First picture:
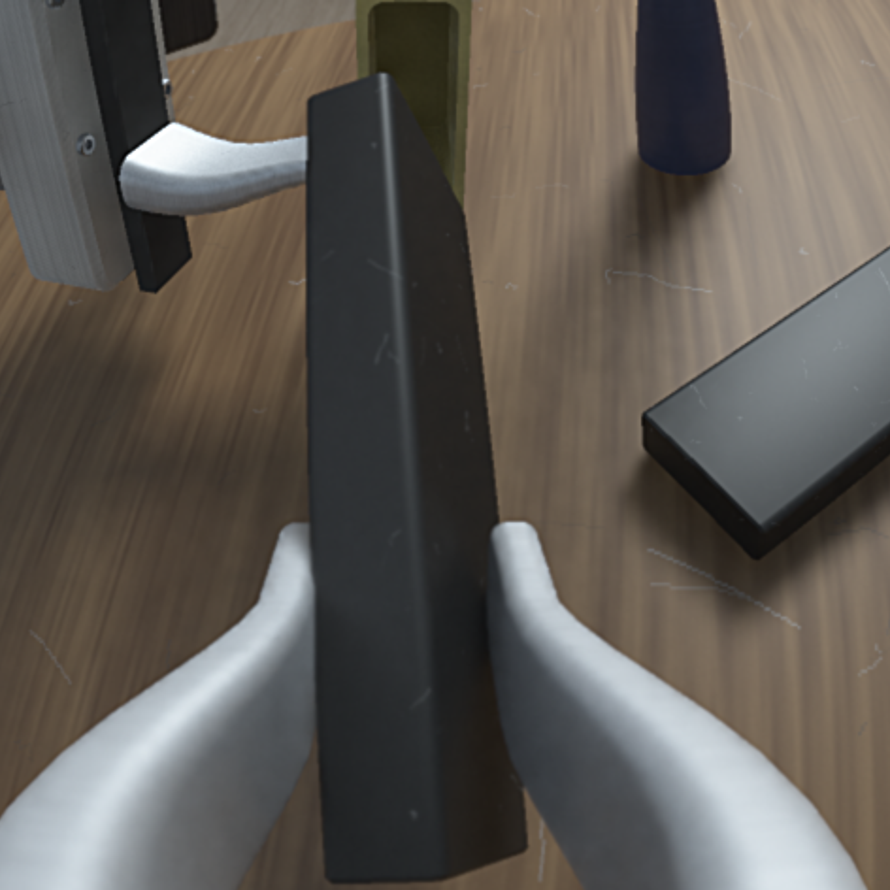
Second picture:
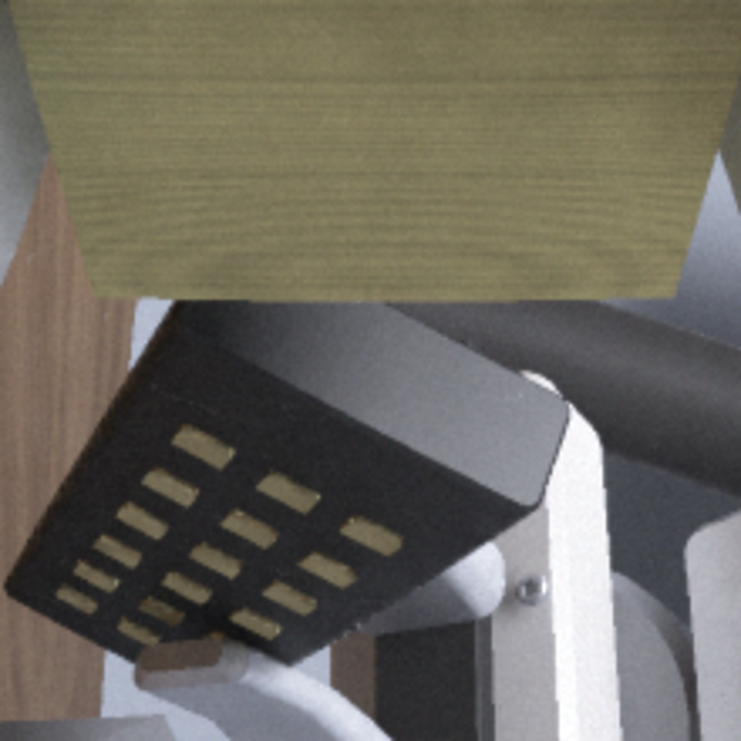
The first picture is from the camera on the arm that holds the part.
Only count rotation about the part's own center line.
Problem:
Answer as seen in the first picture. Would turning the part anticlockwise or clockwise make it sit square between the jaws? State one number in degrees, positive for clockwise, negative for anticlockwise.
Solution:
20

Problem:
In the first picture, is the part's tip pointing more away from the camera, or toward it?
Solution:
away

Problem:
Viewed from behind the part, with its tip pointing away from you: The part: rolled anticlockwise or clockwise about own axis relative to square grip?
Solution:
anticlockwise

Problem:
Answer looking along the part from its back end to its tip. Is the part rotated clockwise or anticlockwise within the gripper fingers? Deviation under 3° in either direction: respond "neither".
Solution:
anticlockwise
